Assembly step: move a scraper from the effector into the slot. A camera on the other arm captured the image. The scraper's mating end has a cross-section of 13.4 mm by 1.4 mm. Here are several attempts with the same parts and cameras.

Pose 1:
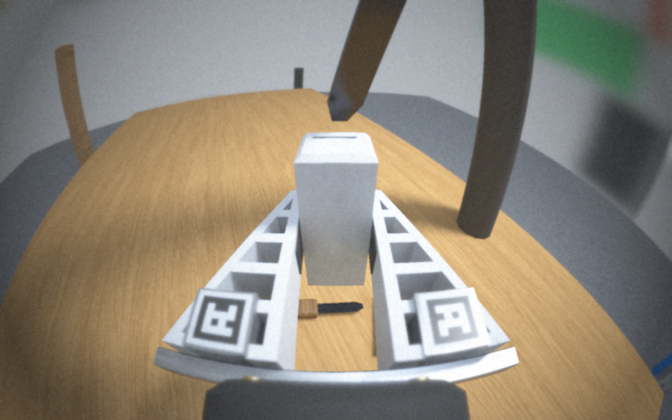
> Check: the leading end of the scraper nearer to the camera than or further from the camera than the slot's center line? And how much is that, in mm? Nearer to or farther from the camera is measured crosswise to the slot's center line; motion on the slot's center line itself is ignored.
11 mm further
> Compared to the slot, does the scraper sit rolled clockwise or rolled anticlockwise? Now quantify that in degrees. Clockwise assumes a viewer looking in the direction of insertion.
21° anticlockwise
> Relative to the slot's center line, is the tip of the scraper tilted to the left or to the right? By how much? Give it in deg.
15° left
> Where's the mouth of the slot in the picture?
(334, 136)
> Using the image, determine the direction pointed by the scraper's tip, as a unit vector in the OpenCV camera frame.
[-0.26, 0.53, 0.81]

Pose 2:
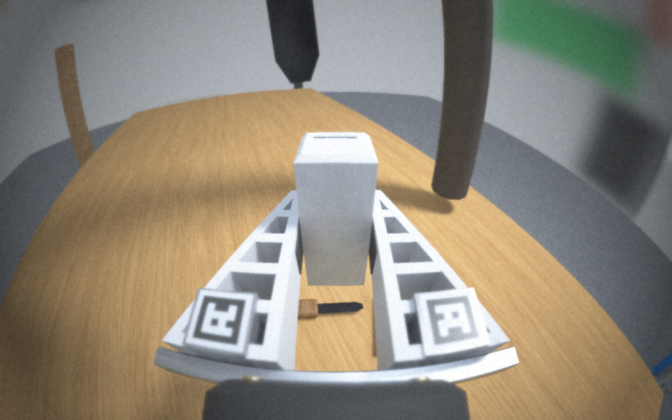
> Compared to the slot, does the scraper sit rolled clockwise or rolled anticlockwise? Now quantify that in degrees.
0°
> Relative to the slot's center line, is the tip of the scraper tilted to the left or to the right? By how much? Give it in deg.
6° right
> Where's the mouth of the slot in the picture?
(334, 136)
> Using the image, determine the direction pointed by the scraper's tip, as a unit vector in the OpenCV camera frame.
[0.10, 0.79, 0.61]
